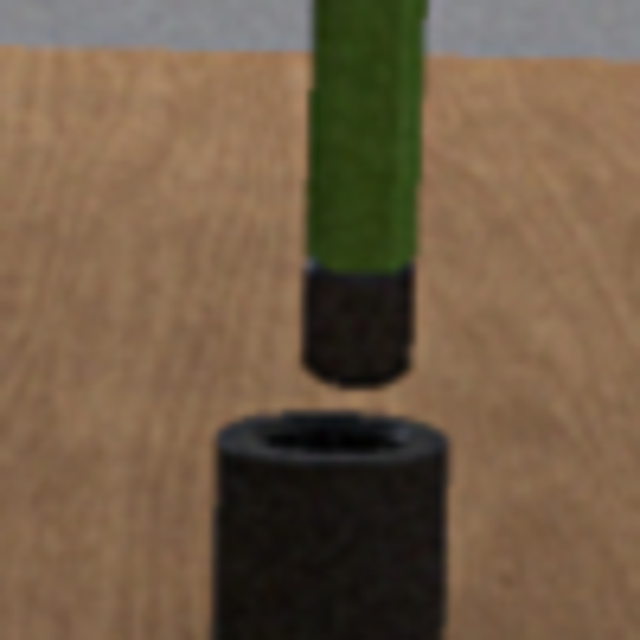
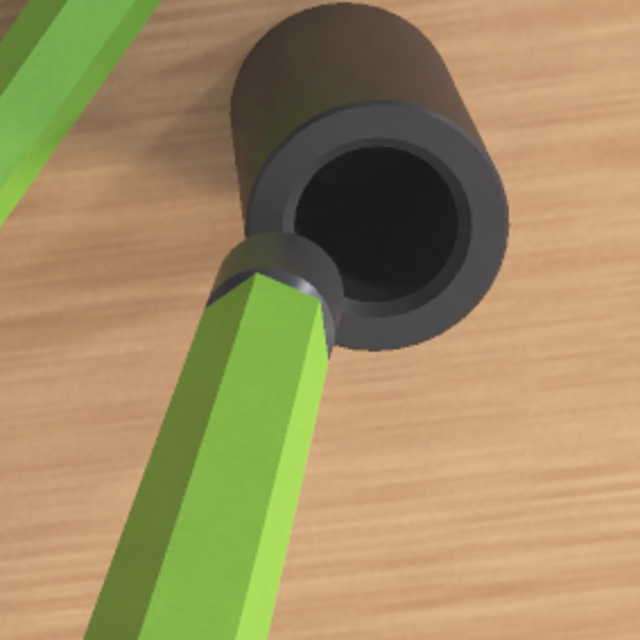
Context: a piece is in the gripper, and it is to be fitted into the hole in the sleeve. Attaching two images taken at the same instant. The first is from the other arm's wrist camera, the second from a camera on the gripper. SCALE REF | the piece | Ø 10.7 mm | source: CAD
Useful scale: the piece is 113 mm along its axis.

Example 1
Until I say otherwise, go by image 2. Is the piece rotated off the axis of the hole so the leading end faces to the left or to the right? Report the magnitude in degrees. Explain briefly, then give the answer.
Leading end at [280, 288]
50 mm back along its center line: [205, 541]
If it were straight, that would be at [318, 527]
The difference has a component of 113.4 px to the left
At about 15.3 px/mm, that's 113.4 / 15.3 = 7.4 mm
Its back end leans asin(7.4 / 50) = 9° that way, so its leading end points to the right
Answer: 9° right
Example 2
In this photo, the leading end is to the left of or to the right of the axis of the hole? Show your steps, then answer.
Leading end at [280, 288], hole at [376, 228]
Gap along the axis ≈ 7.7 mm
Pushed straight in, it lands at [275, 261]
Its miss has a component of 106.0 px to the left
Scale that way ≈ 11.68 px/mm
Offset = 106.0 / 11.68 = 9.1 mm
Answer: left
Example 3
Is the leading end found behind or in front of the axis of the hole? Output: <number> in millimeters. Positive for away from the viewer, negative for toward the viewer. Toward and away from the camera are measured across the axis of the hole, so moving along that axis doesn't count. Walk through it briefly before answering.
Image 2: leading end at [280, 288], hole at [376, 228]
Image 1: leading end at [355, 373], hole at [332, 434]
Let g be the gap along the axis, d the offset away from image 2's camera, and s the offset to the right in image 2
s ≈ -9.1 mm
In image 2 it looks 2.6 mm out along the axis: 0.3 g + 0.95 d + 0.06 s = 2.6
In image 1 it looks 5.6 mm out along the axis: 0.98 g + 0.03 d + 0.22 s = 5.6
Solving: g = 7.7 mm, d = 0.9 mm
Answer: 0.9
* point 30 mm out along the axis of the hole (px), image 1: [340, 119]
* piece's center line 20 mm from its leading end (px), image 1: [363, 164]
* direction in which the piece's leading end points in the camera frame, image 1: [-0.04, 1.00, 0.09]
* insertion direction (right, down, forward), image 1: [-0.03, 1.00, -0.06]
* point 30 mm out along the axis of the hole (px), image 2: [411, 344]
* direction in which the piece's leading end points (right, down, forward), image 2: [0.22, -0.29, 0.93]
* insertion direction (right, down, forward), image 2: [0.08, -0.27, 0.96]
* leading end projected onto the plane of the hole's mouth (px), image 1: [353, 457]
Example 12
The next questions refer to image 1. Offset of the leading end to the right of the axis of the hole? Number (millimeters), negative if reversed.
2.1
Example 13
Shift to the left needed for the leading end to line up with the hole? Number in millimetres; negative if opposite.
2.1
